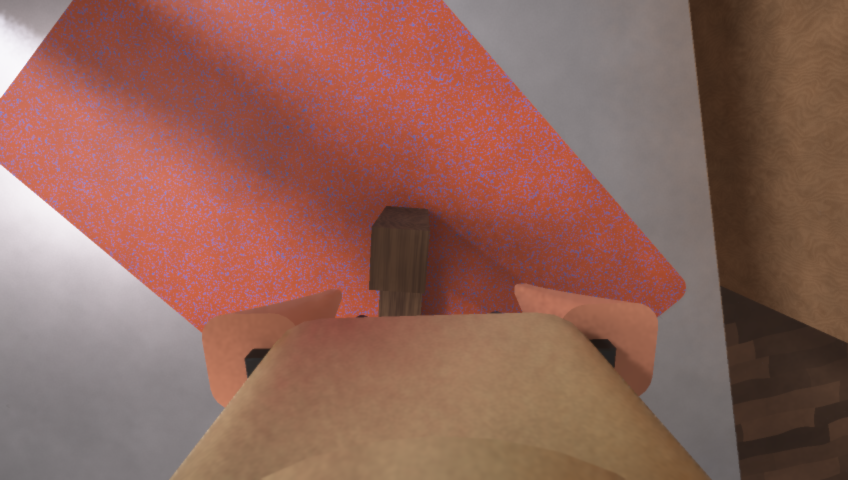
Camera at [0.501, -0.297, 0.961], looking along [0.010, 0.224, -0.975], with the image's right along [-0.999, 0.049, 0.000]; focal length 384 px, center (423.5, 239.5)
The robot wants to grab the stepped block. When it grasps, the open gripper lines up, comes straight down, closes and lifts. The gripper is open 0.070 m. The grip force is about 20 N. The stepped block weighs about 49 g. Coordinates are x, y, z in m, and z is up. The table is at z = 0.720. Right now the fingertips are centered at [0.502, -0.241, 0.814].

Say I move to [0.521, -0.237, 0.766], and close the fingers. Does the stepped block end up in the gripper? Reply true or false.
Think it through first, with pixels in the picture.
Open fingertips: [324, 271] and [456, 267]
Their height above the table: 0.046 m
Way in: clear.
The fingers overlap it by 0.023 m from their tips.
Width at the pads: 0.028 m
Once gripped, the pads press on it head-on.
Weight: about 49 g
Center of mass: [402, 265], 0.004 m horizontally from the middle of where it's gripped
The pads can hold that.
Answer: true

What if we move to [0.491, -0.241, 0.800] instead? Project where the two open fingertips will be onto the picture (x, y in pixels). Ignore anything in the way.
[372, 282] and [531, 277]

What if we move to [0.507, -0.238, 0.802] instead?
[337, 291] and [497, 287]

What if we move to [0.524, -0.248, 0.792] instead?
[303, 266] and [456, 262]

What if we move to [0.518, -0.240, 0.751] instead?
[336, 257] and [459, 254]

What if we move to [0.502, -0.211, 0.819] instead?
[346, 369] and [517, 364]

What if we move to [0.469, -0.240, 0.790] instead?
[423, 275] and [574, 270]
